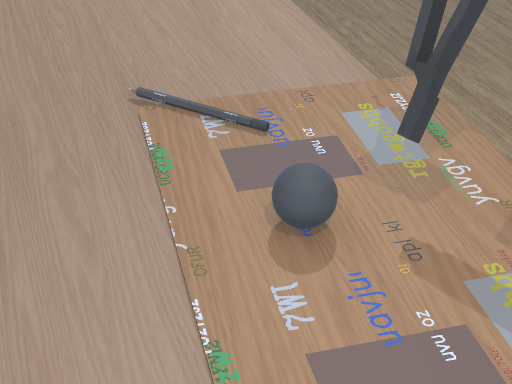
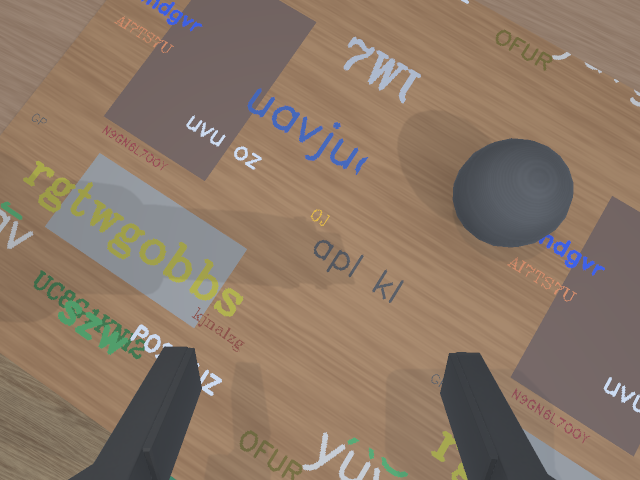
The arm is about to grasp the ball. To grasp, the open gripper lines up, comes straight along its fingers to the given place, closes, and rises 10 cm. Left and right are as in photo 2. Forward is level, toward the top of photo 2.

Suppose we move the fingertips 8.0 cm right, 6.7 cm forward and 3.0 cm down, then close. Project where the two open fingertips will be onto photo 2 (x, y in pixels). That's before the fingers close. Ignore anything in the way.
(414, 194) and (603, 197)

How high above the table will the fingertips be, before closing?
2.5 cm

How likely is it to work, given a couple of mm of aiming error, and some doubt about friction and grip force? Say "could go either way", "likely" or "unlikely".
likely

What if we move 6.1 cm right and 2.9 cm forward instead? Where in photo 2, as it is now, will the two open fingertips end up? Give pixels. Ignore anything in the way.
(381, 280) and (620, 284)

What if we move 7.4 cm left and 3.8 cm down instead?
(54, 350) and (242, 354)
